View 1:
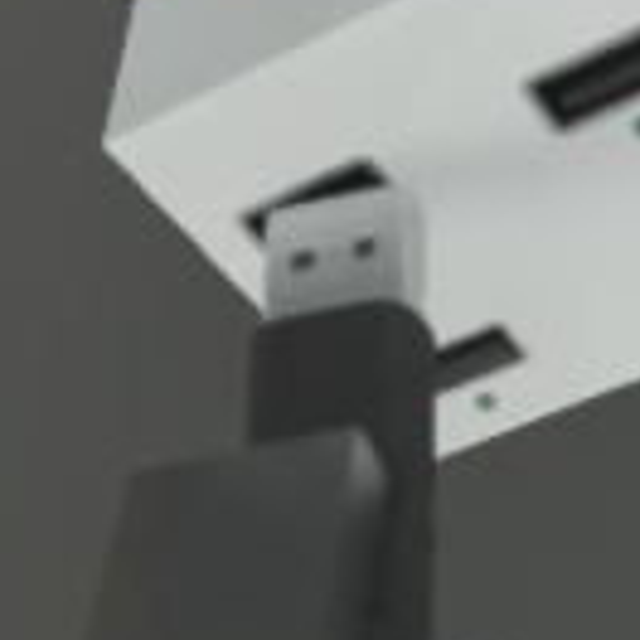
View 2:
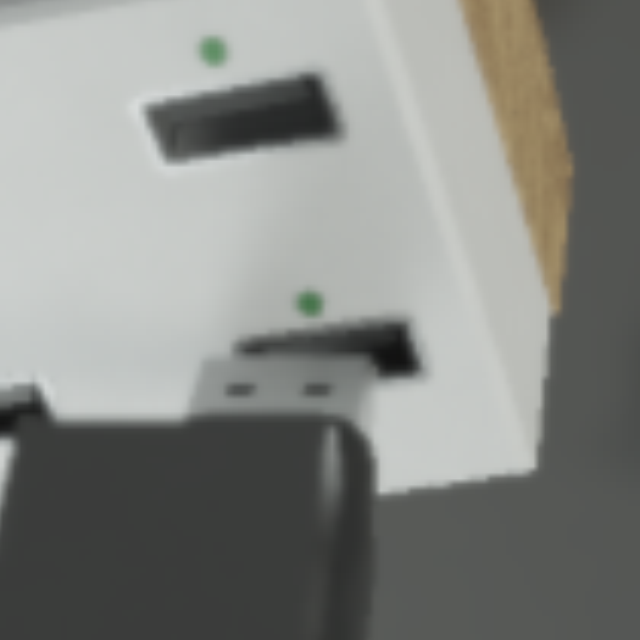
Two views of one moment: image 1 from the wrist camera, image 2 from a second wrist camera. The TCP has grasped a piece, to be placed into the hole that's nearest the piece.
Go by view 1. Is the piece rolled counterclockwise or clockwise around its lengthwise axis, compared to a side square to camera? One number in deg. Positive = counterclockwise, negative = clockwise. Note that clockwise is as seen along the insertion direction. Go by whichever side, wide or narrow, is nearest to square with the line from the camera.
25
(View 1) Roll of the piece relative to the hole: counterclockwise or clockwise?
clockwise
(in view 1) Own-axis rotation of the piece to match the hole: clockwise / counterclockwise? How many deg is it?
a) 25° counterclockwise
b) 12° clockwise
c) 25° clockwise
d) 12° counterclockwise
d
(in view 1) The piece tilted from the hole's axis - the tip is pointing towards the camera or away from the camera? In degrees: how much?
10° towards
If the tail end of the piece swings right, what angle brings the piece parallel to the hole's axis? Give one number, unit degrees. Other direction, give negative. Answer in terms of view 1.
-4
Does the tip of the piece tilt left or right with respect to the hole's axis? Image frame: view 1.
left
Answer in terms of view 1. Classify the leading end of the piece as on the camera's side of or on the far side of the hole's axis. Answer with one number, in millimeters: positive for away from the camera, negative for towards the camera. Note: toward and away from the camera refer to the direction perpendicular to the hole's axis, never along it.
-2
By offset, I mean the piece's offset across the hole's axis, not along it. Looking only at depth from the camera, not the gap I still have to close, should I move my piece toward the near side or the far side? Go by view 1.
Toward the far side.
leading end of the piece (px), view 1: [347, 212]
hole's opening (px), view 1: [319, 211]
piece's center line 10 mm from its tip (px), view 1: [344, 314]
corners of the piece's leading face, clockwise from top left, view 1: [267, 210], [406, 180], [427, 215], [291, 243]
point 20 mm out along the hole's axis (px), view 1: [298, 386]
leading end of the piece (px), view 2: [290, 383]
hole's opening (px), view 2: [333, 360]
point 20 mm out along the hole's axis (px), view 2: [297, 545]
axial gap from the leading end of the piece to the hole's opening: 2 mm
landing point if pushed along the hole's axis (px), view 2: [293, 367]
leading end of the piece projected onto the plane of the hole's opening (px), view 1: [349, 197]
